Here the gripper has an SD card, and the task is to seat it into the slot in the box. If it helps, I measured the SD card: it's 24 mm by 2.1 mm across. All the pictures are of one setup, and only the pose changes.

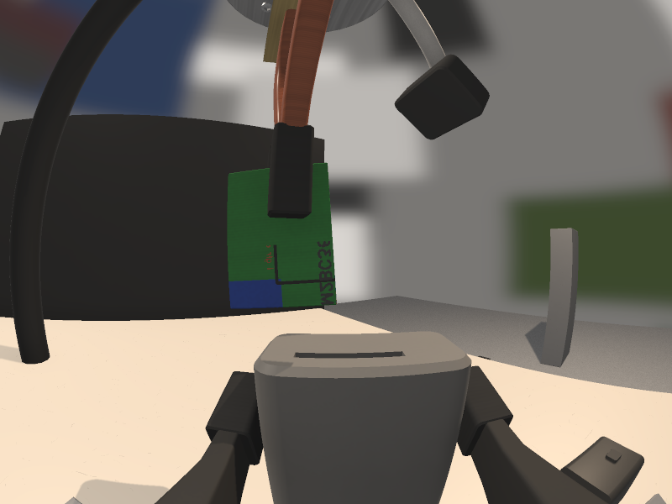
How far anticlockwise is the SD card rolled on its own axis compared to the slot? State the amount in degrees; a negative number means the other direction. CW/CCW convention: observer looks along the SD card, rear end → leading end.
-1

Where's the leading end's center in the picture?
[282, 307]

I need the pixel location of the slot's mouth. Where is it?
[349, 355]

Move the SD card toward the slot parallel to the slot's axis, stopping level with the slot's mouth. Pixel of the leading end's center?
[284, 354]

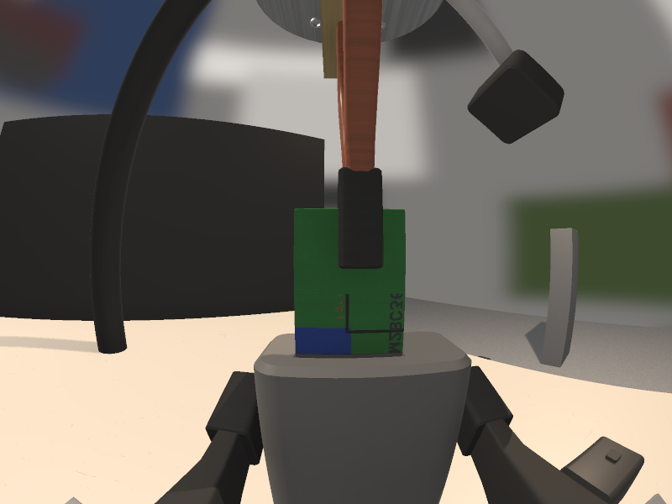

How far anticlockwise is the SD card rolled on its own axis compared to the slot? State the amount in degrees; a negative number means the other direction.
0

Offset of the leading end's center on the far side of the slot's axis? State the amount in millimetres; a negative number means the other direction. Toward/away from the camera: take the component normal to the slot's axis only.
-0.2

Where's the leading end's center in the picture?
[349, 352]

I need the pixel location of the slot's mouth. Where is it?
[349, 355]

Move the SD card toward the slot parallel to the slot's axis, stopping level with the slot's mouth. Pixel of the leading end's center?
[349, 355]

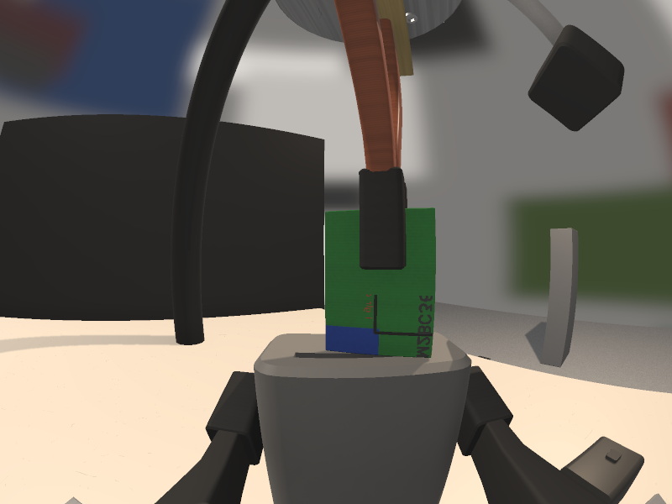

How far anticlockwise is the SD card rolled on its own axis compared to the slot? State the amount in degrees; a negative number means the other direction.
-18

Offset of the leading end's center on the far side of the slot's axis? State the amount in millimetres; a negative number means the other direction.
-0.2

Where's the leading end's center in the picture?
[377, 353]

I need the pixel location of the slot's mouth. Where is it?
[349, 355]

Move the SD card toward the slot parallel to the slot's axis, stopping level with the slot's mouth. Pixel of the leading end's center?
[377, 356]

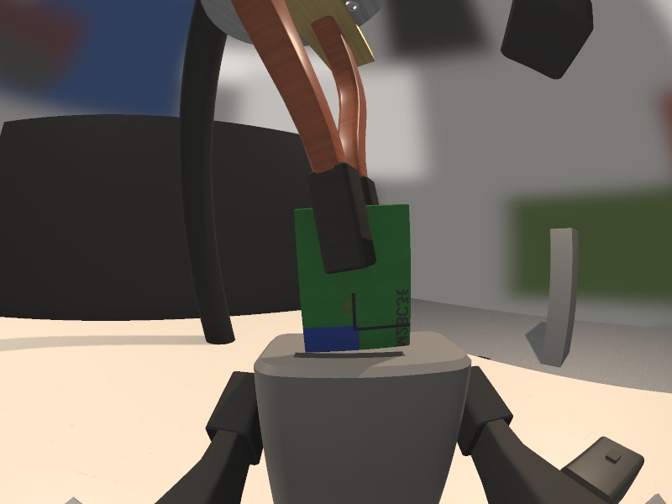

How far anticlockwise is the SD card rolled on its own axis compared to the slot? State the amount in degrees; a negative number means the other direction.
1

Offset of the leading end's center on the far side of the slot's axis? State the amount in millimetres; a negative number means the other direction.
1.5

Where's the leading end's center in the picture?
[357, 348]

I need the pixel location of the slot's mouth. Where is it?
[349, 355]

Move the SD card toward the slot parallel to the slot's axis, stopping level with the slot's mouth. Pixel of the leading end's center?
[357, 353]

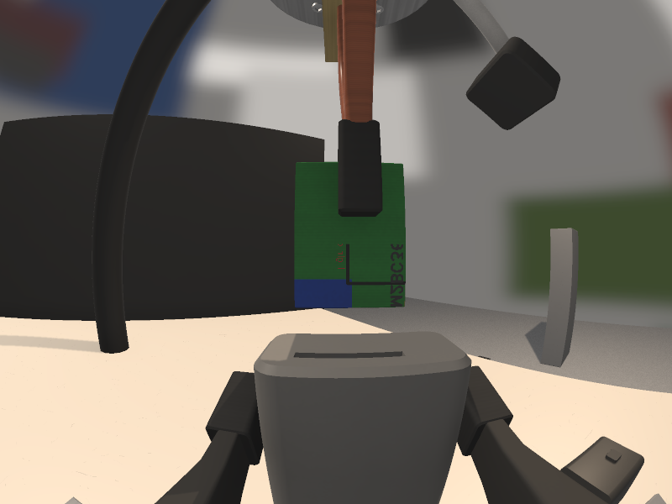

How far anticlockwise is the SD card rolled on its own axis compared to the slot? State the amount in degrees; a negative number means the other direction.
0

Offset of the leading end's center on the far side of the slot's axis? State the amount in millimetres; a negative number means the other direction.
0.0

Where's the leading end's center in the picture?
[350, 307]

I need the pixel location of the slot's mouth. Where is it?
[349, 355]

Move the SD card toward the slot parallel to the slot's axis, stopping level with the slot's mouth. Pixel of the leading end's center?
[349, 355]

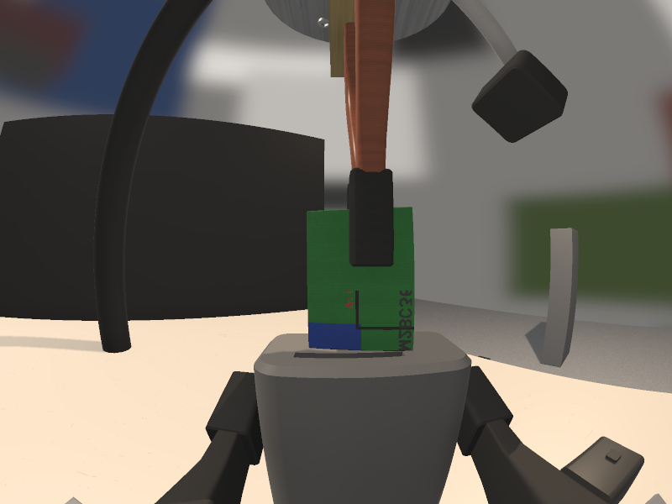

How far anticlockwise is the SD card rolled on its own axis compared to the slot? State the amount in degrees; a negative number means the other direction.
-11

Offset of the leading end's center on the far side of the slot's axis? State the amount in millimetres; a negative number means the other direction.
1.2

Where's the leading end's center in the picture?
[360, 349]

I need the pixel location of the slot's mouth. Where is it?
[349, 355]

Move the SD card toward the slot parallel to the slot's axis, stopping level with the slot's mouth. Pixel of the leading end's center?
[360, 353]

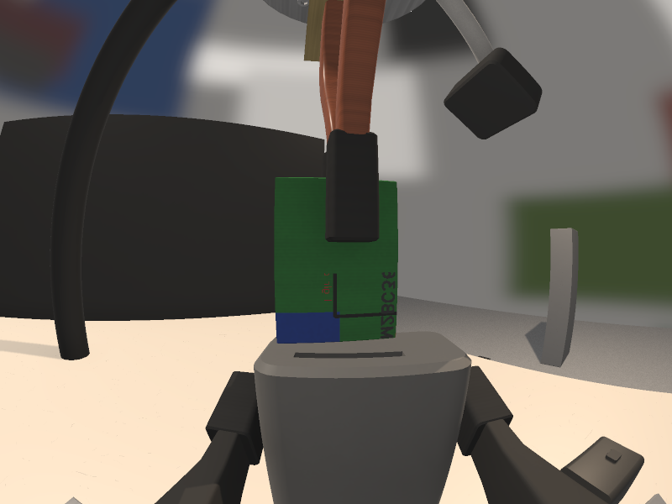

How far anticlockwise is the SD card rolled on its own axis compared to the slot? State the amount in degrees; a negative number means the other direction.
8

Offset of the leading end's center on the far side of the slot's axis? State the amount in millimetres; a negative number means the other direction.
-6.0

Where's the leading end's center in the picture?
[337, 340]

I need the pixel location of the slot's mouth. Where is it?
[349, 355]

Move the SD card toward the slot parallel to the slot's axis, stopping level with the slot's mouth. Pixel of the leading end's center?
[337, 365]
